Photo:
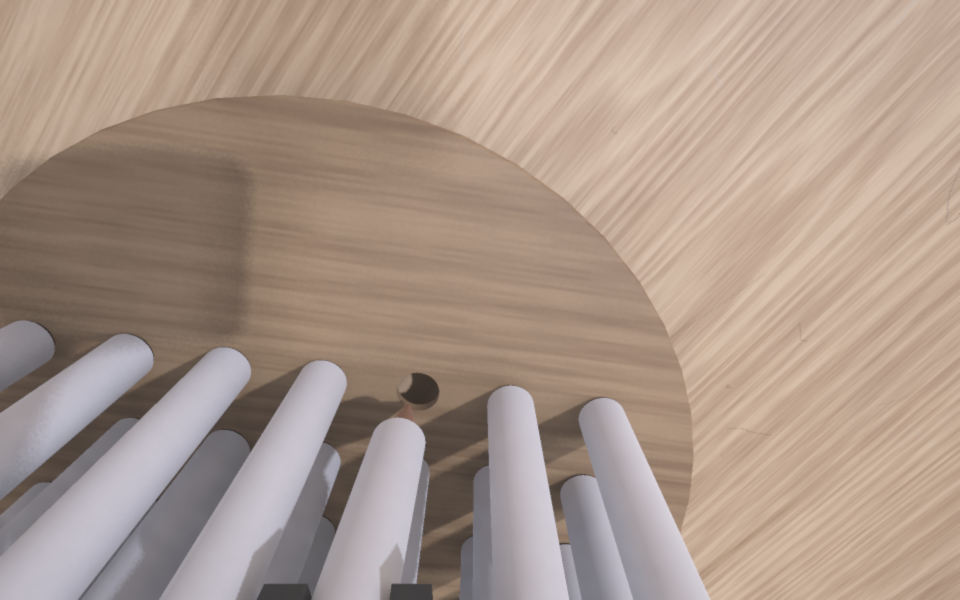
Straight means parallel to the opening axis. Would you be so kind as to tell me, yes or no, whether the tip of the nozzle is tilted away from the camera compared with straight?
Yes
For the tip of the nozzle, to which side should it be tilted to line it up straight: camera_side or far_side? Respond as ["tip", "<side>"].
["tip", "camera_side"]
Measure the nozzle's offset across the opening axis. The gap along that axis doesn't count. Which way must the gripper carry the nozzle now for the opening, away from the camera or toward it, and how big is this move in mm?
Toward the camera, 2.9 mm.
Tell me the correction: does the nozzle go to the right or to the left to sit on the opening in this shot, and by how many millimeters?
To the right, 1.7 millimeters
